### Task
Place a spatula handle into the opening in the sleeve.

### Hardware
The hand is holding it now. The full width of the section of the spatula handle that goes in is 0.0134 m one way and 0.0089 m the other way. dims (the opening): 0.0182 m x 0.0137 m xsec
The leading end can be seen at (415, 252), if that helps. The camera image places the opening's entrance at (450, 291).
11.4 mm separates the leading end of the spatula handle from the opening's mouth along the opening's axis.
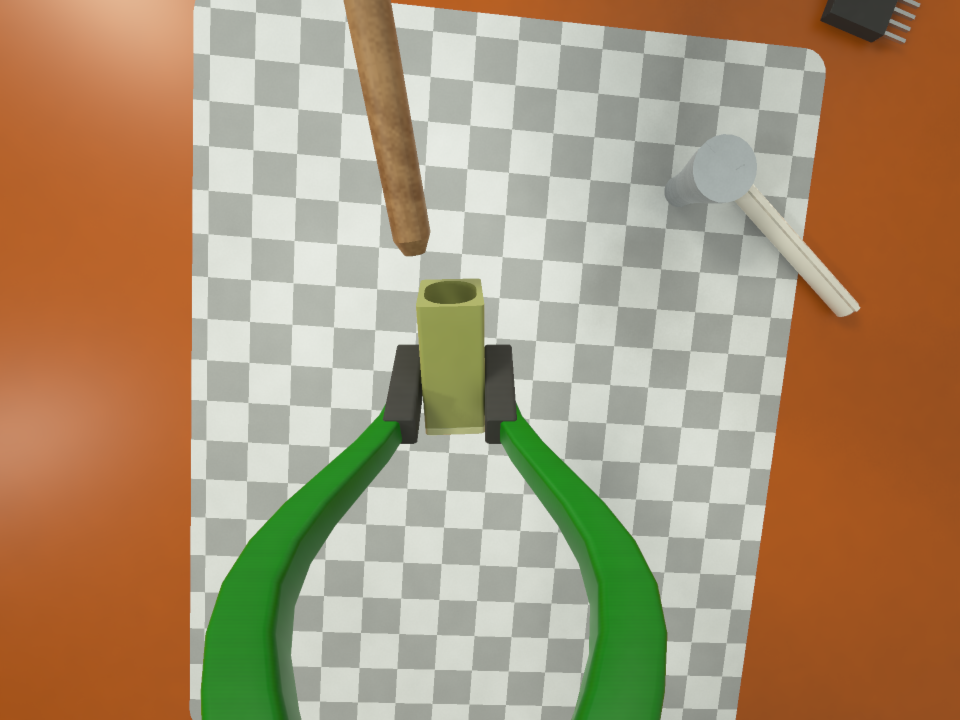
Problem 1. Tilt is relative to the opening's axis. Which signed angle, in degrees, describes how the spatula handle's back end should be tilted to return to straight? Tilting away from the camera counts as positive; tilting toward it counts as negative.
-2°

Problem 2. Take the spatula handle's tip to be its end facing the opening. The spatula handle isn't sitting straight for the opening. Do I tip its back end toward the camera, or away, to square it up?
Toward

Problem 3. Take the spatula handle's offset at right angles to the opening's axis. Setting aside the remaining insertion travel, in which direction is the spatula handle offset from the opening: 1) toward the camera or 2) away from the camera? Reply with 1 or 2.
1

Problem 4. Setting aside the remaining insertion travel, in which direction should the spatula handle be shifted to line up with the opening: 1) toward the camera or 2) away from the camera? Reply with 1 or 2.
2

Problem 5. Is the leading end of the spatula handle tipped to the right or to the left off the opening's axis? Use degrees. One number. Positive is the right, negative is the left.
+7

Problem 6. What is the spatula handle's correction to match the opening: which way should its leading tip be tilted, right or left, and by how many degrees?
Left, 7 degrees

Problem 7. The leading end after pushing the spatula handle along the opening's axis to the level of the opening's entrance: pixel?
(418, 295)

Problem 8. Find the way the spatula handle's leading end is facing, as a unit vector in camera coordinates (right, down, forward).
[0.13, 0.89, 0.44]

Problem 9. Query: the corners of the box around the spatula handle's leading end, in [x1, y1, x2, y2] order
[404, 247, 426, 256]
